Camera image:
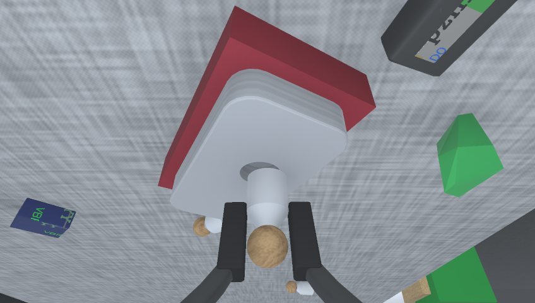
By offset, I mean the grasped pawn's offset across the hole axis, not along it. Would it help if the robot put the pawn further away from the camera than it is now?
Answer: No
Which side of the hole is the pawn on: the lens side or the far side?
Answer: the far side
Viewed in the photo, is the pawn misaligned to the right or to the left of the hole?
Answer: Right
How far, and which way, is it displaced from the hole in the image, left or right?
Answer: 3.0 mm right
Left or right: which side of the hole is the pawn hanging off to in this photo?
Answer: right
